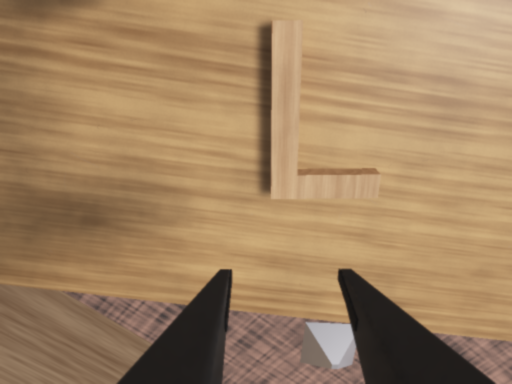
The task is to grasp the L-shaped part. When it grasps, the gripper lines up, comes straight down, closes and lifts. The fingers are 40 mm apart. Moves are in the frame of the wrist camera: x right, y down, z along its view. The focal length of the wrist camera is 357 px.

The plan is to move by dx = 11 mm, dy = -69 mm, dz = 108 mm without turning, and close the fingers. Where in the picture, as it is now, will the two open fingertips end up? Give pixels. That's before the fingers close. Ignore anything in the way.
(258, 136) and (317, 135)

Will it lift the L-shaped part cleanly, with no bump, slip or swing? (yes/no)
yes

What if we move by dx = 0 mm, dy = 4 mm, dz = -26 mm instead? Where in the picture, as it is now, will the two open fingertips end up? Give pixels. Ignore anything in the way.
(227, 306) and (357, 305)

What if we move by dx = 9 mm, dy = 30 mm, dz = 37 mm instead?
(256, 319) and (339, 319)
